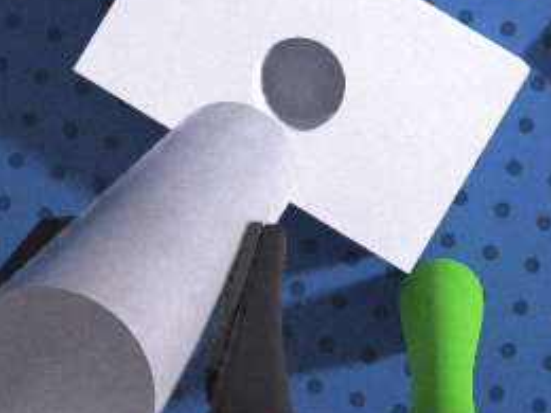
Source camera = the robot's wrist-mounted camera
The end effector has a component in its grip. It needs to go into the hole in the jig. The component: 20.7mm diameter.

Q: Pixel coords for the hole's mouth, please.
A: [298, 84]
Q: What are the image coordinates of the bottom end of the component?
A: [231, 166]
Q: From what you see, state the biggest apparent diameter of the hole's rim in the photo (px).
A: 95
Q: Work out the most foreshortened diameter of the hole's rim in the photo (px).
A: 93
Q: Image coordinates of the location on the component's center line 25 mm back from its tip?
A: [168, 243]
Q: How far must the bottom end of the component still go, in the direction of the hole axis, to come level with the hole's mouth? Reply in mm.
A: Unclear when looking along the axis: about 50 to 72 mm. A side view would help.
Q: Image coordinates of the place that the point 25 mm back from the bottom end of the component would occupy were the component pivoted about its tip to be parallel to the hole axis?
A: [187, 210]
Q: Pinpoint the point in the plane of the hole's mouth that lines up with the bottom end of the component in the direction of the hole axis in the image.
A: [297, 101]
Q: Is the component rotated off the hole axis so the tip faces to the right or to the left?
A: right
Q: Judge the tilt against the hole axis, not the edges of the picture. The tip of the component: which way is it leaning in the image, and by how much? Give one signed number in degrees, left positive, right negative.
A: -6°
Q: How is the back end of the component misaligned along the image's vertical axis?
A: Tilted down
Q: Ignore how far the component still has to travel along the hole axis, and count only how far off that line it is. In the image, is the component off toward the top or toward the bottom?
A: Bottom
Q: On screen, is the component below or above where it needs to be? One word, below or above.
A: below
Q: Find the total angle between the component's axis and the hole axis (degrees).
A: 11
